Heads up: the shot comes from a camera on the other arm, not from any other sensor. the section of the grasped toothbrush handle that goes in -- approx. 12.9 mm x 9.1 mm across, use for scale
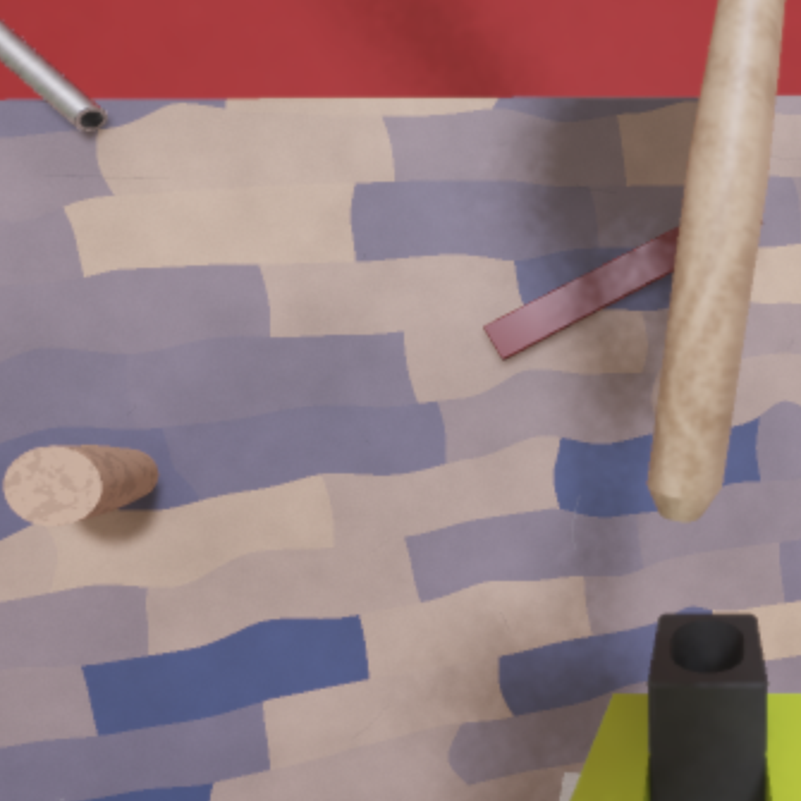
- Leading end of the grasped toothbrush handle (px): (681, 512)
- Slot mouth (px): (707, 644)
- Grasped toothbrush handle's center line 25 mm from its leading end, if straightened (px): (680, 329)
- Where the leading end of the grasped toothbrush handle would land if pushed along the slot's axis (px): (682, 644)
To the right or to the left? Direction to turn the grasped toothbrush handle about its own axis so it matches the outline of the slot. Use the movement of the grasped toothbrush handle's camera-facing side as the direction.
Right
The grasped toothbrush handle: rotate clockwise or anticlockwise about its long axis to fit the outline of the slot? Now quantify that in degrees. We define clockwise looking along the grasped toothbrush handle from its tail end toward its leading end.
17° anticlockwise
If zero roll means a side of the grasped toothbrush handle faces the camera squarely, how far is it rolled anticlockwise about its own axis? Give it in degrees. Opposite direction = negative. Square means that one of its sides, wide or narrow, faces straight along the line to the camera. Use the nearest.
-17
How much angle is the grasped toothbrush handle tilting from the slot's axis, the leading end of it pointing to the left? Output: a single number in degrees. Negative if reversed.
8
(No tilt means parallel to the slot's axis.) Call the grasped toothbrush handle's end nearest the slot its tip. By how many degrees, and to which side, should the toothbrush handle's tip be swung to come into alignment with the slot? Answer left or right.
8 degrees, right
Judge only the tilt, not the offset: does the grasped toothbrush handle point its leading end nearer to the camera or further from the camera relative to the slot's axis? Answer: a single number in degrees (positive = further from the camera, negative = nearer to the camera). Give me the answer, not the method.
1
